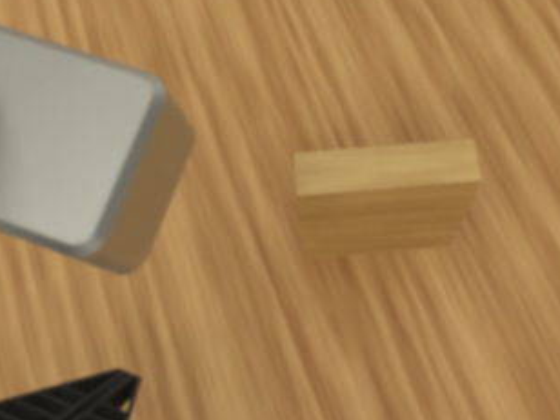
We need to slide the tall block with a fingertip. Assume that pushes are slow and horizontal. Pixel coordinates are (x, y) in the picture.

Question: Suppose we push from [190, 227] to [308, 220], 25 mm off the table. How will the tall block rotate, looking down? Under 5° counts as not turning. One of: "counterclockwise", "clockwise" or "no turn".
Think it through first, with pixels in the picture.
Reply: In the picture, it goes mostly right.
The center of mass is at [380, 205]. Projected to the push's height, it's at [378, 217].
The push's line passes through the center of mass.
Pushing right, through the center of mass, slides it with almost no turn.
Answer: no turn
